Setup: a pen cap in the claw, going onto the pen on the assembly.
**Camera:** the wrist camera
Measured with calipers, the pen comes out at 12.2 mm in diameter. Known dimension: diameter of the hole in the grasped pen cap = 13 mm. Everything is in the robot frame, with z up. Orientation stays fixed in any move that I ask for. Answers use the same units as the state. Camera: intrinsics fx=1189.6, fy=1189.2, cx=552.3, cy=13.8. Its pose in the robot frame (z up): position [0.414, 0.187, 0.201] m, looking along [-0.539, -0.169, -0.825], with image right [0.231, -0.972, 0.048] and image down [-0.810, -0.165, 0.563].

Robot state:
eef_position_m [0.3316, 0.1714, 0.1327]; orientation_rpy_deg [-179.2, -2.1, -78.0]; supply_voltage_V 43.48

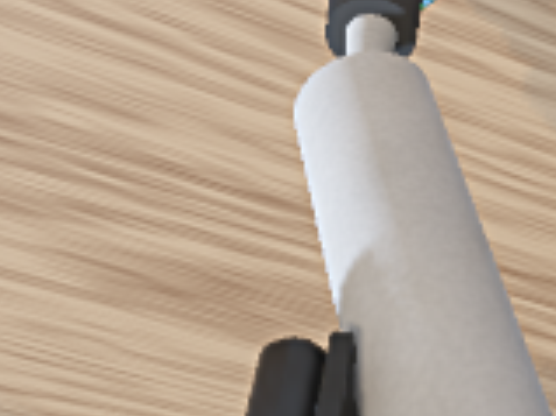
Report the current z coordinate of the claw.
0.1327

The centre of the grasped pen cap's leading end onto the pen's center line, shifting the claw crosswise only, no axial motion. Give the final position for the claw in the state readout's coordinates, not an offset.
[0.3313, 0.1716, 0.1327]
